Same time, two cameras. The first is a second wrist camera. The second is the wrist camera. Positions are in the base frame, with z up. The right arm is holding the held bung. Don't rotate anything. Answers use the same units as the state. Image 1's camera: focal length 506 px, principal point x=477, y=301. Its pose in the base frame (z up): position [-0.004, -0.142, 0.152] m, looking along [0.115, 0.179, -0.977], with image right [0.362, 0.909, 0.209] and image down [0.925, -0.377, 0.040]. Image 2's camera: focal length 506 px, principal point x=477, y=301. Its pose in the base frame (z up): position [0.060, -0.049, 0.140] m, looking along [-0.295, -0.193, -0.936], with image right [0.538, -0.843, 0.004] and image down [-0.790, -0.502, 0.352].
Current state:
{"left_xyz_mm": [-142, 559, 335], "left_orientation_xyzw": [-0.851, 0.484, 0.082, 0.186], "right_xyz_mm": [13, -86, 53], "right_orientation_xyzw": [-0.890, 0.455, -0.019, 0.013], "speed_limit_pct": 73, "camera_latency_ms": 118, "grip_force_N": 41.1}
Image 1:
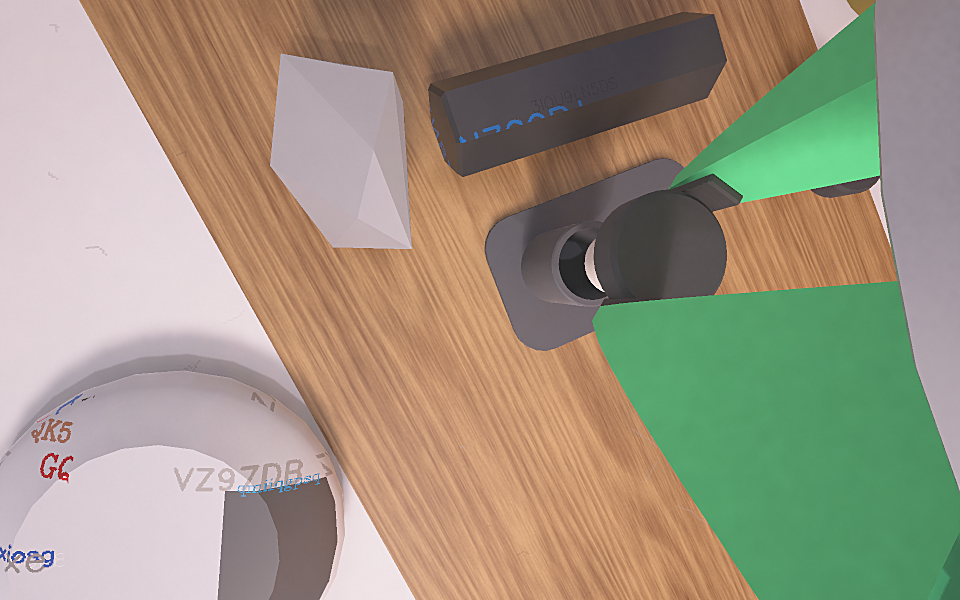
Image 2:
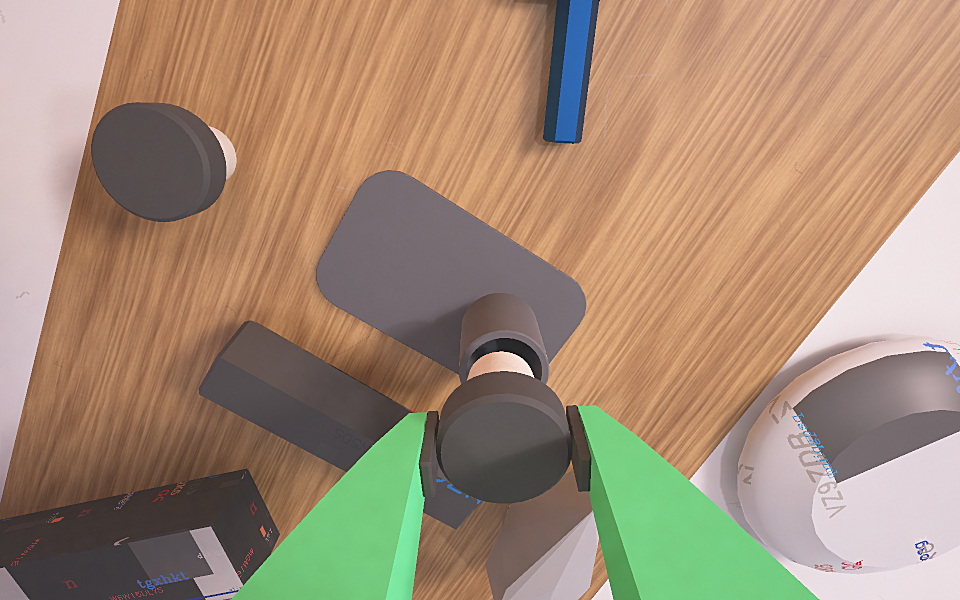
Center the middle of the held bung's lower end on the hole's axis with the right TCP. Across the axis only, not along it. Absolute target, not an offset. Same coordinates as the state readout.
[12, -88, 53]
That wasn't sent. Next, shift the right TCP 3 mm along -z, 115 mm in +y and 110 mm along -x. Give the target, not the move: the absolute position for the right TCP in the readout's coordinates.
[-97, 29, 50]
